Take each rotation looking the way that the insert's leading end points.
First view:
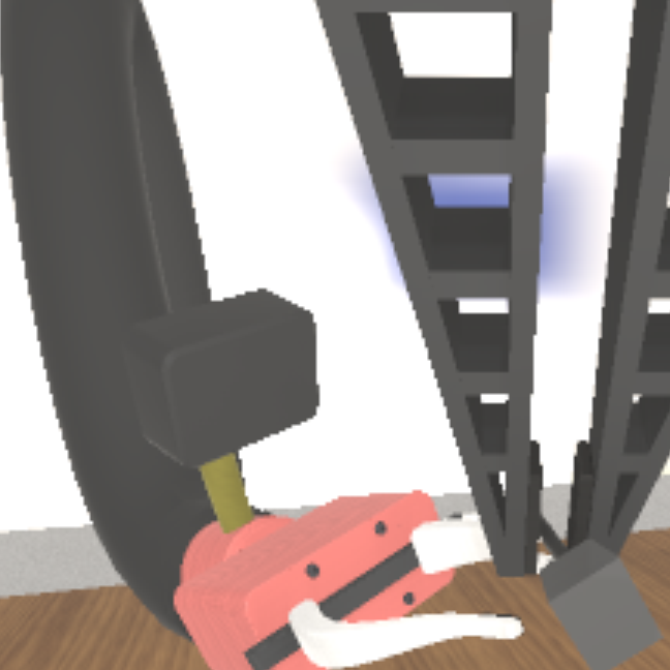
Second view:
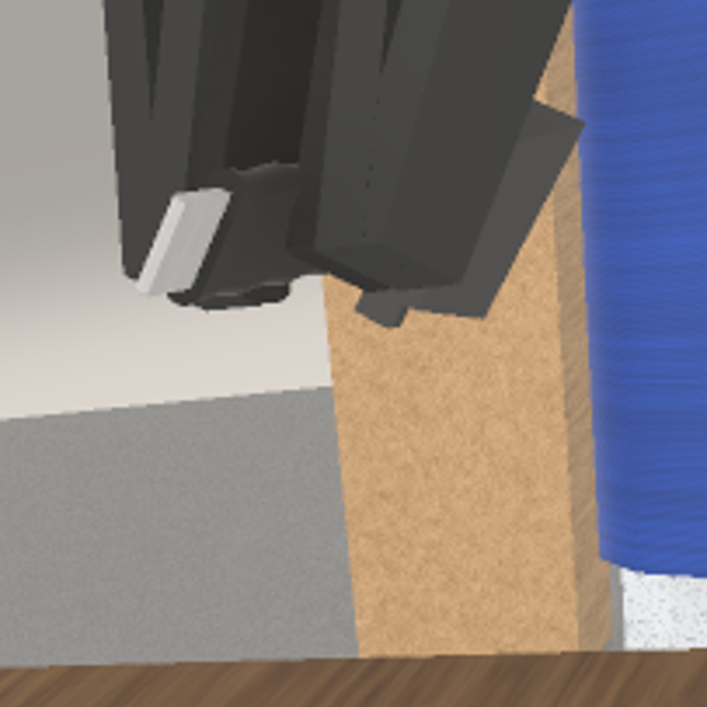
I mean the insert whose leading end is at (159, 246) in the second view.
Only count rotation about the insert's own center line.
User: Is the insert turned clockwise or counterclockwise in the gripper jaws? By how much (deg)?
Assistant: counterclockwise, 31 deg
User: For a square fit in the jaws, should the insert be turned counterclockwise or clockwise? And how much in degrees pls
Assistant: clockwise, 31 deg
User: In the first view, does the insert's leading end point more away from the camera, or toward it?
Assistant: away
